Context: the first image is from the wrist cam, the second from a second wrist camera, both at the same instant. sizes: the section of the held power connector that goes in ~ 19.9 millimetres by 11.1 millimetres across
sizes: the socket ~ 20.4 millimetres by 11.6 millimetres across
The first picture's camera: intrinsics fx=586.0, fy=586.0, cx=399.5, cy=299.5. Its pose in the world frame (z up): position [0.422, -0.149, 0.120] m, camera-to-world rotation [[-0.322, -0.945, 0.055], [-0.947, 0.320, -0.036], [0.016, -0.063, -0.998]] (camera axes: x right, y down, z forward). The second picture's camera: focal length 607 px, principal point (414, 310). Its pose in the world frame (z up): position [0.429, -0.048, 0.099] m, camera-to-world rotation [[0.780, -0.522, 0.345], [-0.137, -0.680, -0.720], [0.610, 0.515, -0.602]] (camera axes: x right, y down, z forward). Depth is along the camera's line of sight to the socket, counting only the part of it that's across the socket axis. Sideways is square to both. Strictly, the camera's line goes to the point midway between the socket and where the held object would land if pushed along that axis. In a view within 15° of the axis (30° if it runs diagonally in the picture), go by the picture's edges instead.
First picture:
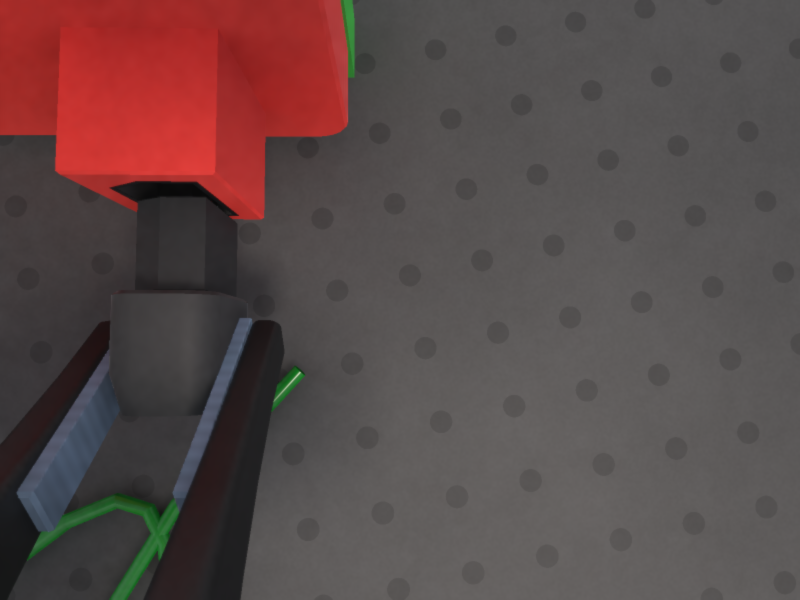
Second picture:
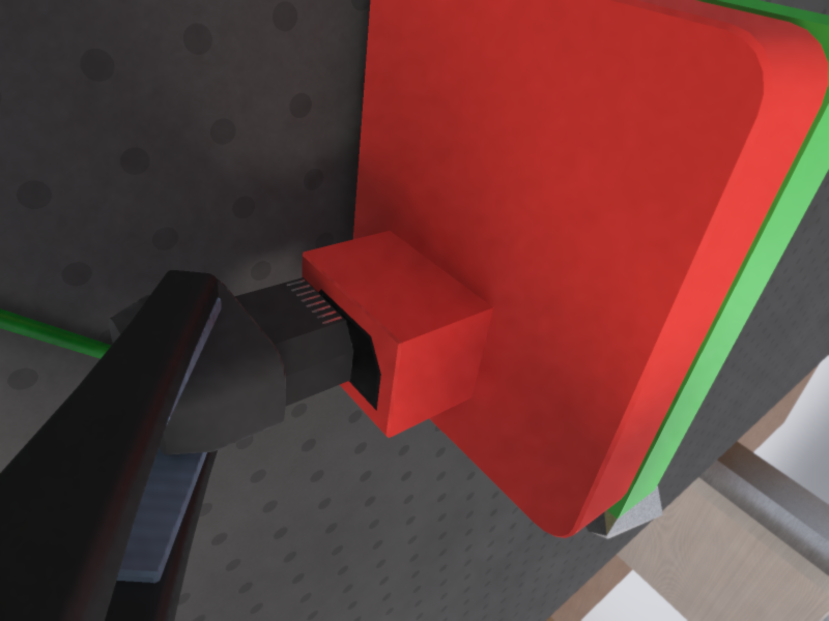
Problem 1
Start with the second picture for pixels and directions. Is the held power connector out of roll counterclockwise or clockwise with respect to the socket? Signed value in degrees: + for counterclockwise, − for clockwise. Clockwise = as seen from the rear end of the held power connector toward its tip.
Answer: -2
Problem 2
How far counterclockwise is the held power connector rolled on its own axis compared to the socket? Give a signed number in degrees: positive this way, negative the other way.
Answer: -2
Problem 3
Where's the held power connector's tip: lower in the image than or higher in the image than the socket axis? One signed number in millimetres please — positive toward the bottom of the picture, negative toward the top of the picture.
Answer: -4.4
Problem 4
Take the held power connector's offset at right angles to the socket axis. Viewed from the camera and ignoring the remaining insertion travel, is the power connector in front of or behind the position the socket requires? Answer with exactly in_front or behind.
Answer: behind
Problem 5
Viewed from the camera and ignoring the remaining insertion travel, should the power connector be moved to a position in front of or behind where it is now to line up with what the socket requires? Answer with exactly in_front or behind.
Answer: in_front
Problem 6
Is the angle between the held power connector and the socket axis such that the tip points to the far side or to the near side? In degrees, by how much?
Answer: 0°
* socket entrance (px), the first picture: (176, 200)
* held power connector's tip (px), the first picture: (189, 210)
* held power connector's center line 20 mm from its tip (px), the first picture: (186, 333)
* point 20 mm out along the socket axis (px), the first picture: (173, 332)
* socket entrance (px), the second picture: (342, 343)
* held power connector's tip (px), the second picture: (323, 322)
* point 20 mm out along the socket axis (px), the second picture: (231, 383)
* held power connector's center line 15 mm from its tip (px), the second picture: (243, 349)
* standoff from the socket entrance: 0.2 mm
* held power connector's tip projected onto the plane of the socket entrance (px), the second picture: (323, 322)
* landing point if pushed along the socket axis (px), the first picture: (189, 209)
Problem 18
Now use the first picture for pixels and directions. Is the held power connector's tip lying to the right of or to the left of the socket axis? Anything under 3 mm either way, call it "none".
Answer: none
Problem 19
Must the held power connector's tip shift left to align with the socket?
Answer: yes
